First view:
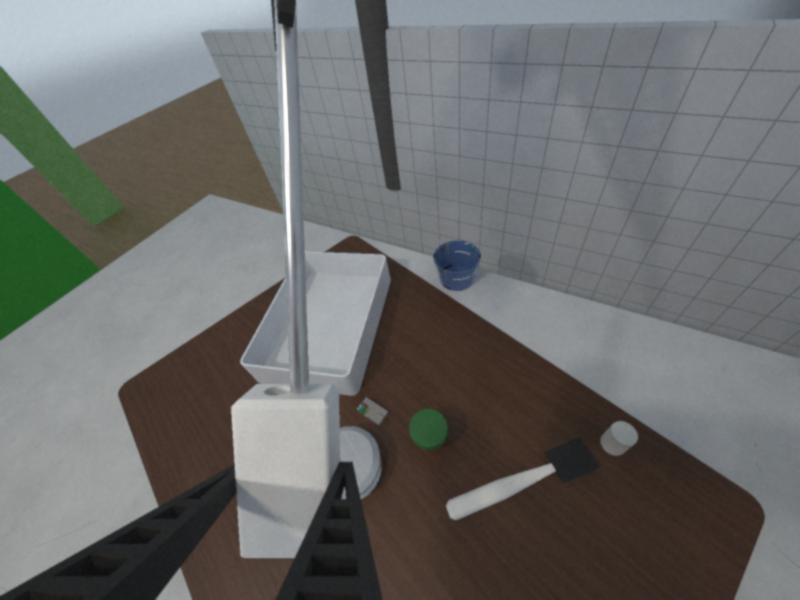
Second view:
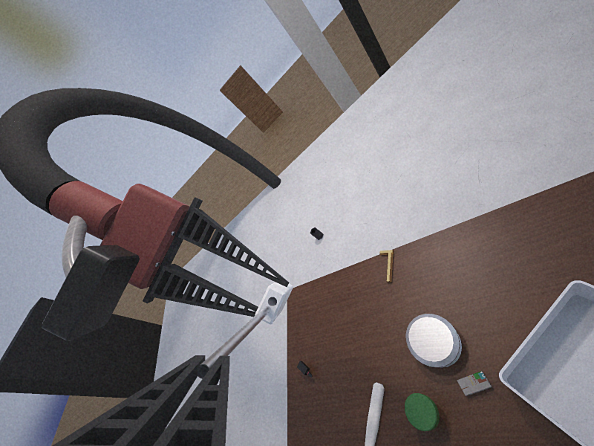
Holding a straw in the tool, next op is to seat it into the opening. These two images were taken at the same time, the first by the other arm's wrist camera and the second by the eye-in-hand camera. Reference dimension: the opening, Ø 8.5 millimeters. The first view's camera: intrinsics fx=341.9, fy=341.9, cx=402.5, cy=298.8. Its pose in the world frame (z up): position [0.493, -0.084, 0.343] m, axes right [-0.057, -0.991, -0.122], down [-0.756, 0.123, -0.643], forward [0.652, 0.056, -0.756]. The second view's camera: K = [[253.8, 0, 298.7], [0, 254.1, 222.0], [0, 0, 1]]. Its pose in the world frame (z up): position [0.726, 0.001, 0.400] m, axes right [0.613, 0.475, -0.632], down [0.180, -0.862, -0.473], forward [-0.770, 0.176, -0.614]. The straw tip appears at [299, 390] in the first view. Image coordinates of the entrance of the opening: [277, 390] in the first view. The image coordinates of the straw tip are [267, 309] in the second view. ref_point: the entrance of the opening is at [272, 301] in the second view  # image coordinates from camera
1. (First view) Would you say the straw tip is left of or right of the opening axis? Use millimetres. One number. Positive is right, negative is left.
+7.2

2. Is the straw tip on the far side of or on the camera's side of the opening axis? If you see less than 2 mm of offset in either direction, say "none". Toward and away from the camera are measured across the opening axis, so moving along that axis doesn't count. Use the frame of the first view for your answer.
Camera's side

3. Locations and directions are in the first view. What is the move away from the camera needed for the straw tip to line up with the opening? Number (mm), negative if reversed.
+3.6

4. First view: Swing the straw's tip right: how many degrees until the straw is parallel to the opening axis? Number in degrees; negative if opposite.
0.0
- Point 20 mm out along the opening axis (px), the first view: [274, 332]
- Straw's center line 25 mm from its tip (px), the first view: [297, 316]
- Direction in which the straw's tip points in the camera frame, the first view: [0.00, 0.99, 0.12]
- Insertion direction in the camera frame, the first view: [0.00, 0.99, 0.12]
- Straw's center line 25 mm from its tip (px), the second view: [260, 316]
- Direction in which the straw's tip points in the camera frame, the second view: [0.11, 0.11, 0.99]
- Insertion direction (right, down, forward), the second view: [0.11, 0.11, 0.99]
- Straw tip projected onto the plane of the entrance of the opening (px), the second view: [267, 309]
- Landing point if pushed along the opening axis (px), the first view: [300, 391]
